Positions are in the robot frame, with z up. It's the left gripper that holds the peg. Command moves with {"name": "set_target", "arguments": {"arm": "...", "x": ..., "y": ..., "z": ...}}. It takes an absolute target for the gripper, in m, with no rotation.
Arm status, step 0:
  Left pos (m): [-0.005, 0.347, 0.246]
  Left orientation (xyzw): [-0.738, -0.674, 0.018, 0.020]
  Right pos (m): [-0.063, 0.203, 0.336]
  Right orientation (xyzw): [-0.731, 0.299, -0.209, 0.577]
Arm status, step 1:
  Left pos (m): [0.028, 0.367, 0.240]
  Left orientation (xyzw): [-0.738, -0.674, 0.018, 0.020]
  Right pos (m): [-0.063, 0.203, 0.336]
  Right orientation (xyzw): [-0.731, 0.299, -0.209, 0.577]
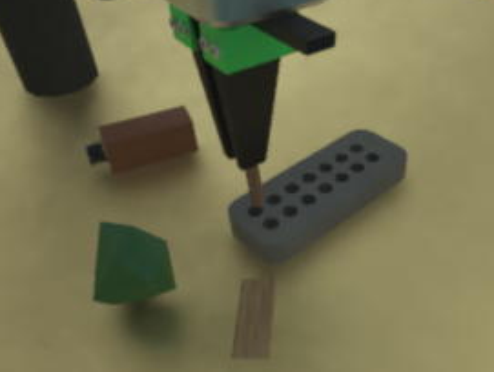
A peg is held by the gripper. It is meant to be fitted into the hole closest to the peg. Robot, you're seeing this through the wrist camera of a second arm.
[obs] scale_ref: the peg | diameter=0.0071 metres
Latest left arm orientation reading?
[-0.738, -0.674, 0.018, 0.020]
